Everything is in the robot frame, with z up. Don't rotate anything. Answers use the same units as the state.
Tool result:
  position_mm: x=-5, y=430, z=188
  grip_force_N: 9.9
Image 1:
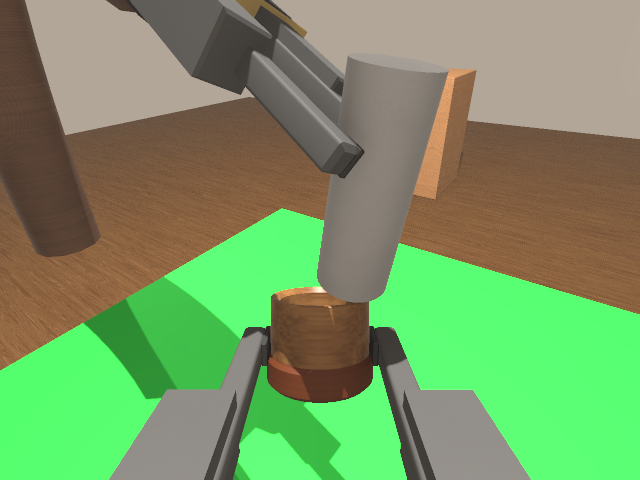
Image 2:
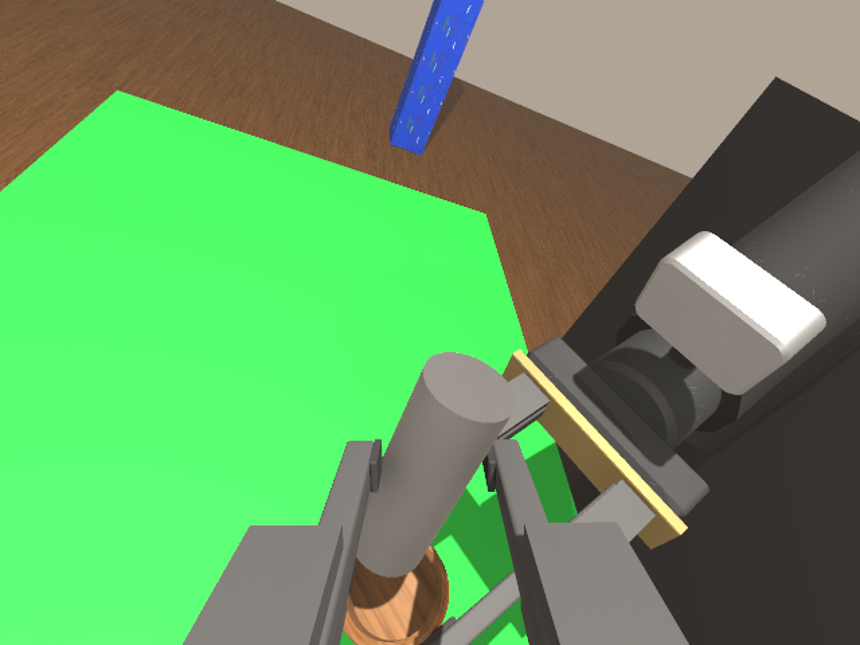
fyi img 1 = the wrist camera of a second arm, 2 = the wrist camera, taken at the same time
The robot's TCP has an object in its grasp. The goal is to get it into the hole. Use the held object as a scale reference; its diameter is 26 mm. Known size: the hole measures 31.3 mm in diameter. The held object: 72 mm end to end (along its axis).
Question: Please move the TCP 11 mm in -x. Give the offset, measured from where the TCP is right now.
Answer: x=-11, y=0, z=0
